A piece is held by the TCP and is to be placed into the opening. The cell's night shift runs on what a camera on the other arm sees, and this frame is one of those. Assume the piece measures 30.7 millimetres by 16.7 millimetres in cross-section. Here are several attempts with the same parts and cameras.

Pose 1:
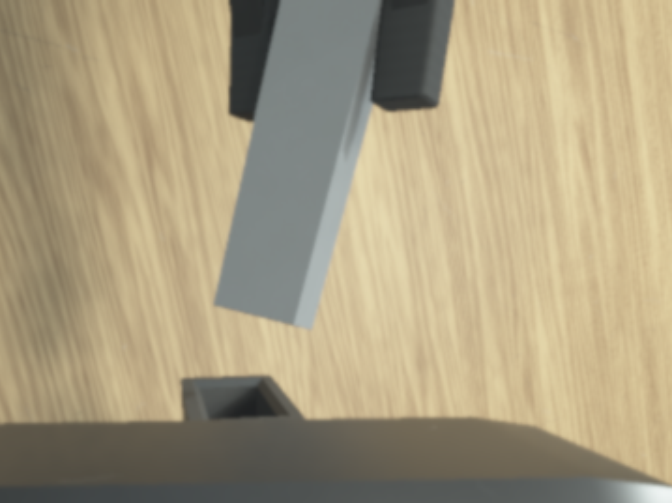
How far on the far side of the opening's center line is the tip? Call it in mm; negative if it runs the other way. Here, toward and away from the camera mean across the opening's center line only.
-15.4
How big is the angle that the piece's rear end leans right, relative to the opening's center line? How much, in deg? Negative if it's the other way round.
13
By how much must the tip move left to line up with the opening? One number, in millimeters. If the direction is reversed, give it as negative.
7.5
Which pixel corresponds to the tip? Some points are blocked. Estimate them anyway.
(267, 319)
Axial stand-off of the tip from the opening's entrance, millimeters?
22.9 mm

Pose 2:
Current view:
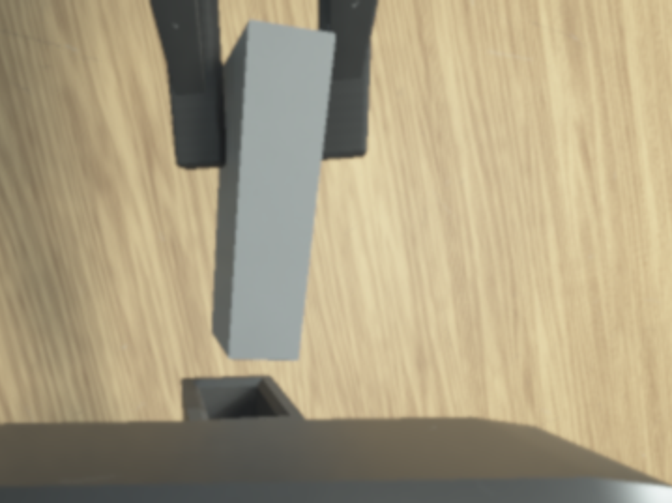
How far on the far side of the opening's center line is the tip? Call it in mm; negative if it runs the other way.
0.0
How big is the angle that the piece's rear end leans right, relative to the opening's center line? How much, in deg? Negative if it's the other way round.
4
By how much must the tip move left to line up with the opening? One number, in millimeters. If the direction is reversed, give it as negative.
3.8
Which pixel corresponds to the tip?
(250, 346)
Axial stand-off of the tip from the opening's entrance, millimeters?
13.6 mm

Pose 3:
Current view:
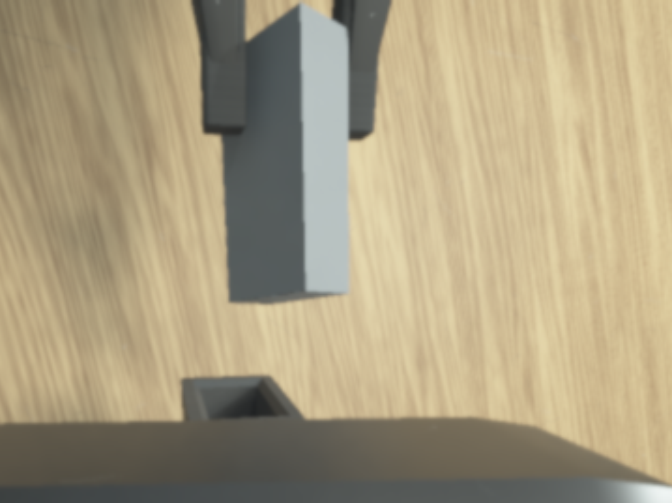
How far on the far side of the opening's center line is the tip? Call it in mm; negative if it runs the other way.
16.2
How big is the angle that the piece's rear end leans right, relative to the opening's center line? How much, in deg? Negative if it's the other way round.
-3
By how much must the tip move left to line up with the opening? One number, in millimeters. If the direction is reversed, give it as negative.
13.1
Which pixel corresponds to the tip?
(286, 298)
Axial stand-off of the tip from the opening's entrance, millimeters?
23.6 mm
